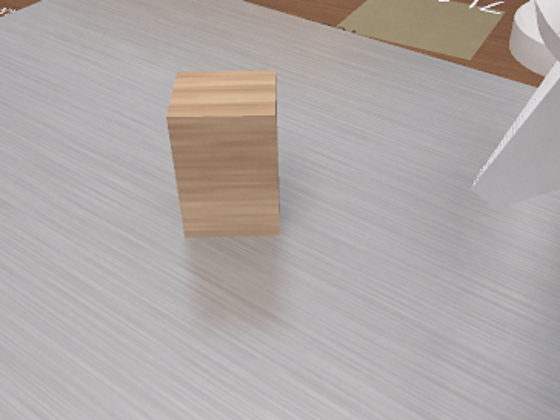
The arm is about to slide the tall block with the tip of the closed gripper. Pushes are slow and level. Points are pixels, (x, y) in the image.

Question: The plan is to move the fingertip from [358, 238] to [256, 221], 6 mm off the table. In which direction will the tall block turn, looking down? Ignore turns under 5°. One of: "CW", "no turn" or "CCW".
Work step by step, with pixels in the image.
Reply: In the image, it goes mostly left.
The center of mass is at [229, 155]. Projected to the push's height, it's at [233, 201].
The push's line passes below the center of mass.
Pushing left, below the center of mass, turns it clockwise.
Answer: CW
